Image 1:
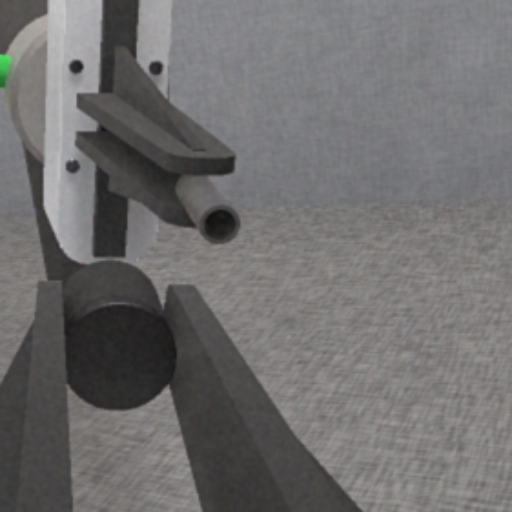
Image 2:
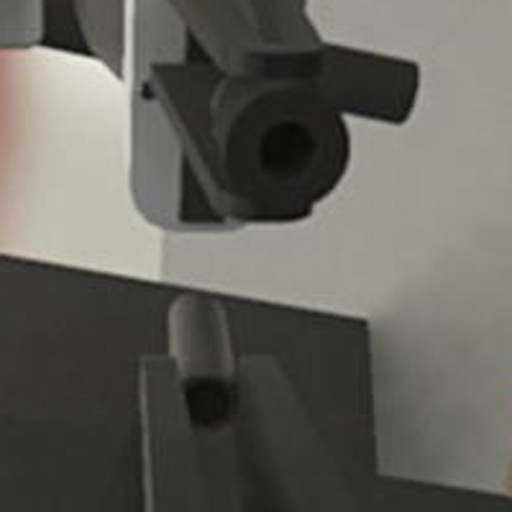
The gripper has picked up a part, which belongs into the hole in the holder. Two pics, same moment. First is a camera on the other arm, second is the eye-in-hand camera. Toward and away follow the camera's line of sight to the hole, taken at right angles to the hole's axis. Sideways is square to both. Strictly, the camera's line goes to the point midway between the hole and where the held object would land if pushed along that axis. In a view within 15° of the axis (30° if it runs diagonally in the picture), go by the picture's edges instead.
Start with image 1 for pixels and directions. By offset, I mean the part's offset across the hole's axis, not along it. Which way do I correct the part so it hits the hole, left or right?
left
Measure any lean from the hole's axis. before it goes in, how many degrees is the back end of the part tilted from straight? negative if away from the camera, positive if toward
+3°
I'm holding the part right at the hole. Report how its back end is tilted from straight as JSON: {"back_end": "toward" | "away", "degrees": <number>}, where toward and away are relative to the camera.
{"back_end": "toward", "degrees": 3}
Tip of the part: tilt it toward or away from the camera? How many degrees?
Toward, 3°
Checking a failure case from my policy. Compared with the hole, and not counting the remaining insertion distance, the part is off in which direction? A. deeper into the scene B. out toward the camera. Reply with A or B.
B
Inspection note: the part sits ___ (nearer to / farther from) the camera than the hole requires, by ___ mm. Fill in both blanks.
Nearer to, 2.8 mm
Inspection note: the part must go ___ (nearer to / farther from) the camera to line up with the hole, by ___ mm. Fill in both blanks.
Farther from, 2.8 mm
